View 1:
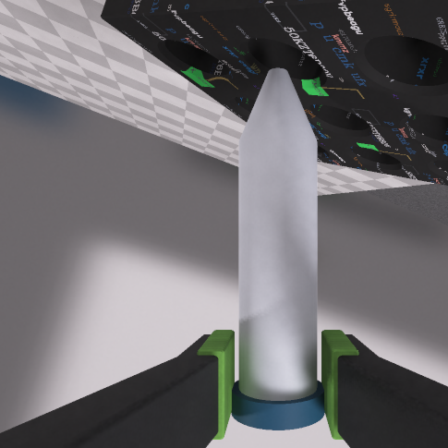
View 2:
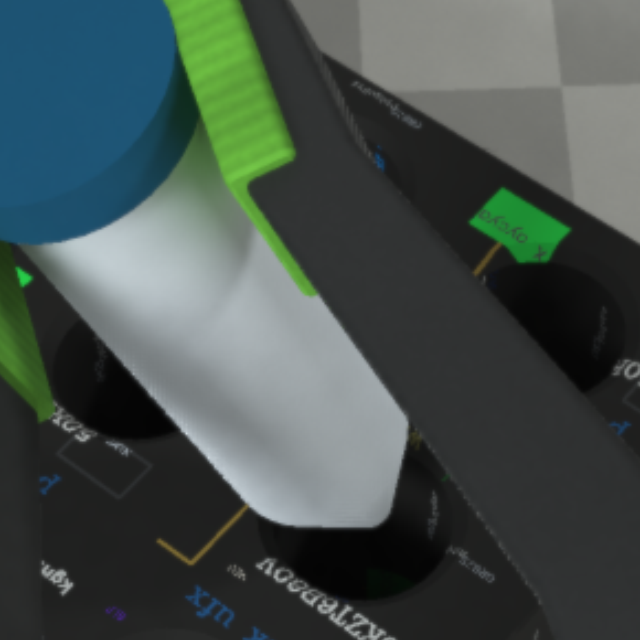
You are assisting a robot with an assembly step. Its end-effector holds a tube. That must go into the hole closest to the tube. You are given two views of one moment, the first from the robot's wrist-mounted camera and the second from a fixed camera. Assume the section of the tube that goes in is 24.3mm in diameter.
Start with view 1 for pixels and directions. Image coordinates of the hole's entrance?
[283, 65]
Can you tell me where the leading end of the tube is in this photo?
[278, 72]
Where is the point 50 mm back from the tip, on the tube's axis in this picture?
[278, 232]
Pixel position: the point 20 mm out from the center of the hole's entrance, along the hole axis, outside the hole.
[262, 125]
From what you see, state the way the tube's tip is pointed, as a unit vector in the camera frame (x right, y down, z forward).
[0.00, -1.00, 0.00]
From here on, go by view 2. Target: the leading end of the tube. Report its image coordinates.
[369, 506]
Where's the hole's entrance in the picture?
[362, 513]
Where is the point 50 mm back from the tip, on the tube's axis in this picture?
[238, 337]
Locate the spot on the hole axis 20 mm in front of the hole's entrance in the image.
[362, 434]
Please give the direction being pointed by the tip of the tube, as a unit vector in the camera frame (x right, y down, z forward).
[0.31, 0.45, 0.84]
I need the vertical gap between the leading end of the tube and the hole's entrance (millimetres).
3 mm
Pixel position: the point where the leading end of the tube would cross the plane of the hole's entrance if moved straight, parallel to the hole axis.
[369, 517]
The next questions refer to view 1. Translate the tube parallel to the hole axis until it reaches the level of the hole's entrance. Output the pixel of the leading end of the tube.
[281, 63]
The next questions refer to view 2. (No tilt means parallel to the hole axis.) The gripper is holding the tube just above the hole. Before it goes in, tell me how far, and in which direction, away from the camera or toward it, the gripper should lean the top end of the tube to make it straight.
6 degrees, away from the camera
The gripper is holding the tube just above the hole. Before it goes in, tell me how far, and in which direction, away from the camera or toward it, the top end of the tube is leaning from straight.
6 degrees, toward the camera
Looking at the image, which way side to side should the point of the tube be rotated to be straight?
Left
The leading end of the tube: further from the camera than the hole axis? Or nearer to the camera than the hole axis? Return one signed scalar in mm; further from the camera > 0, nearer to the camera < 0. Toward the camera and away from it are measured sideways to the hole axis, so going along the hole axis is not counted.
-1
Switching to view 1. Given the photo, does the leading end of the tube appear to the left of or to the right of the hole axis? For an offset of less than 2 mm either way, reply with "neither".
neither
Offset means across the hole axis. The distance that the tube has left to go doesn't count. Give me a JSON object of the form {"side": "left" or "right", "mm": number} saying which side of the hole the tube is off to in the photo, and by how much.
{"side": "left", "mm": 1}
